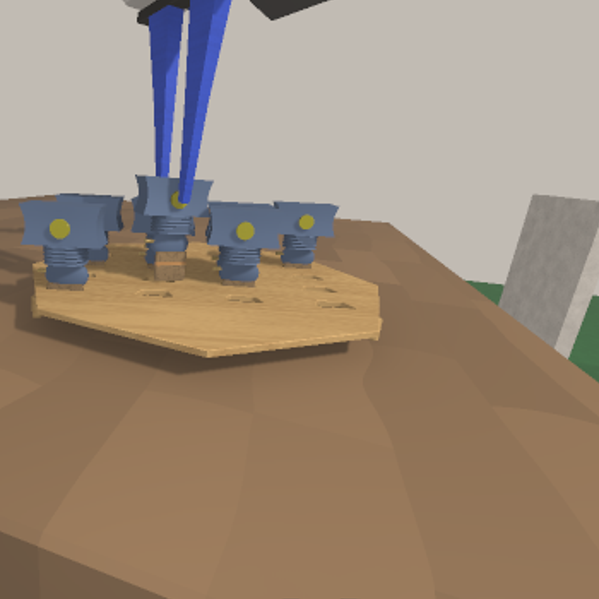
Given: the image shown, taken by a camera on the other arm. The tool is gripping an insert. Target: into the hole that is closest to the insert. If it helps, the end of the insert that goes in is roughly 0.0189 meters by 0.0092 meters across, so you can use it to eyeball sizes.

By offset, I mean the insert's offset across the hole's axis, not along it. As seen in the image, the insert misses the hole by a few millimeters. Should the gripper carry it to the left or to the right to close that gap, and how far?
To the left, 5 mm
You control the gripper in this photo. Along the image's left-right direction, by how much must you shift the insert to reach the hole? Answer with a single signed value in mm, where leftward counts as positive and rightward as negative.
+5 mm
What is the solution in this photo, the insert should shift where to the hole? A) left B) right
A
